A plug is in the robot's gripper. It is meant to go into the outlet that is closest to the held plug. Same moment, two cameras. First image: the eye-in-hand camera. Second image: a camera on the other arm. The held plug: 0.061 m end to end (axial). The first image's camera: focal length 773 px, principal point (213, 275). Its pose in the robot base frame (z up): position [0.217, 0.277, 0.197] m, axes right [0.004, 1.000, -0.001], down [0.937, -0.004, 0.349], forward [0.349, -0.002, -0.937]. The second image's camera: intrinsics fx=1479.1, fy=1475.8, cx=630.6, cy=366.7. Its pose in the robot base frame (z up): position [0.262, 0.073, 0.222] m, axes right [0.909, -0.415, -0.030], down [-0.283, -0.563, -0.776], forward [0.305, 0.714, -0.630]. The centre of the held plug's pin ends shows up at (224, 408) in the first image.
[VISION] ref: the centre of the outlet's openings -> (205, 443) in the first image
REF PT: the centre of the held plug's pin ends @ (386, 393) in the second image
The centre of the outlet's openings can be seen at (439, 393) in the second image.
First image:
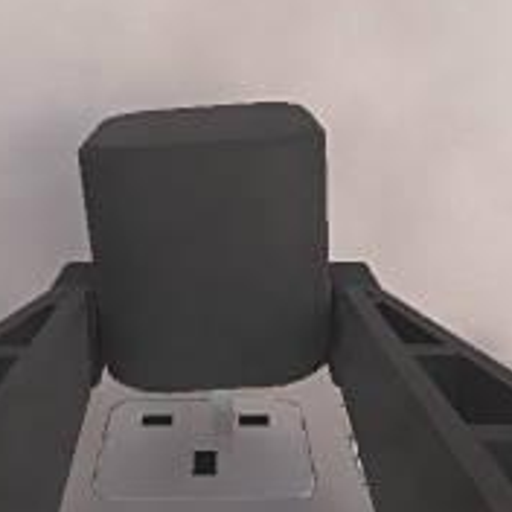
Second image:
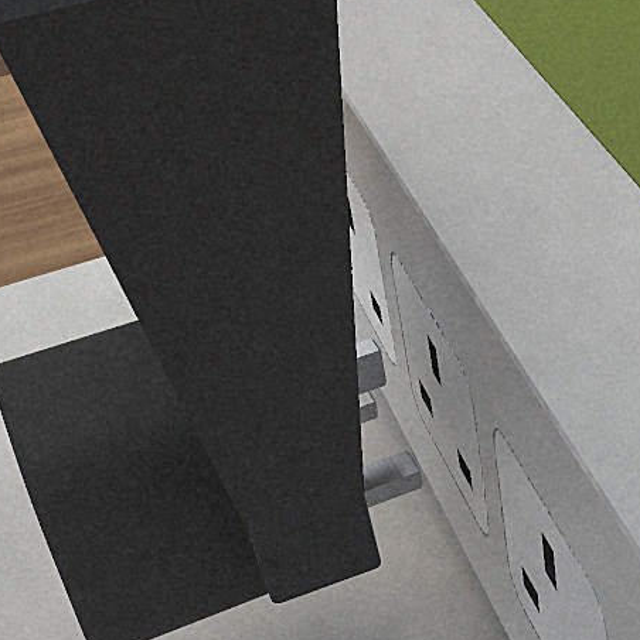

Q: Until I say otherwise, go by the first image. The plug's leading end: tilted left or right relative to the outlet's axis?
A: Right
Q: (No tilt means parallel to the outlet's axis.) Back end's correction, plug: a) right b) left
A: a
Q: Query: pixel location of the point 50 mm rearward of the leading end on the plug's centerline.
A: (206, 179)
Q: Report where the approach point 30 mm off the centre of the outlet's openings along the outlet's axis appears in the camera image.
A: (203, 316)
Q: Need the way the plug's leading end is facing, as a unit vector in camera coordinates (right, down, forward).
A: [0.07, 0.93, 0.35]
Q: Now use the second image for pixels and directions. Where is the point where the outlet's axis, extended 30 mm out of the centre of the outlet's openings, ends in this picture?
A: (274, 443)
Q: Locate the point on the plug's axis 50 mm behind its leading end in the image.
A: (107, 491)
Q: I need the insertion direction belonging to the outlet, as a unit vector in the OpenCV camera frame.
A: [0.91, -0.28, 0.31]
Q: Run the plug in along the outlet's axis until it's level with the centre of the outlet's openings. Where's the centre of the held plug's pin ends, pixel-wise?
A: (431, 380)
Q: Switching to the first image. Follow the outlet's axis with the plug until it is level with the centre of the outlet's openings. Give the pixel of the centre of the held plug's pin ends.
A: (224, 443)
